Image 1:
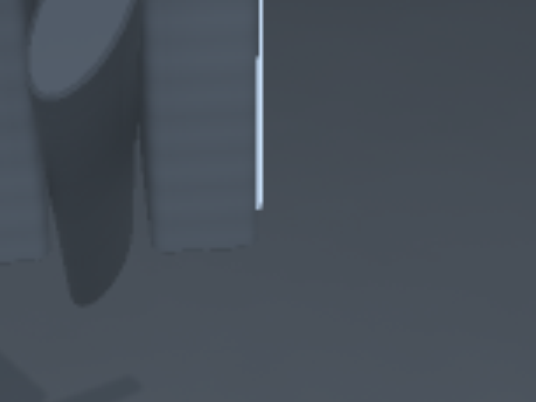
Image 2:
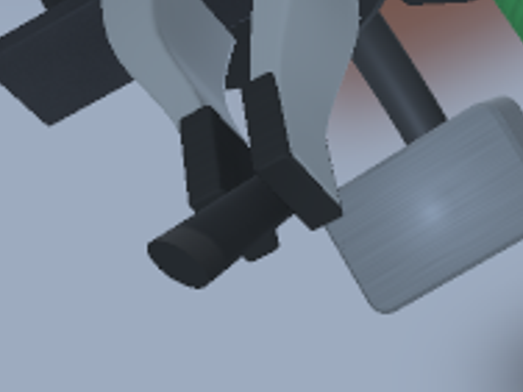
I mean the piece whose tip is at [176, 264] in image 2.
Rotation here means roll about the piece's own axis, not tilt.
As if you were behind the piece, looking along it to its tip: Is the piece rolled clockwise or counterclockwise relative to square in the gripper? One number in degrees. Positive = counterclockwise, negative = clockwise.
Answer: -29.4
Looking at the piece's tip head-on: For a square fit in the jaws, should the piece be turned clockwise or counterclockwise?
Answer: Clockwise
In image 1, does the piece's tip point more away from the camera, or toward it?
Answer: Away
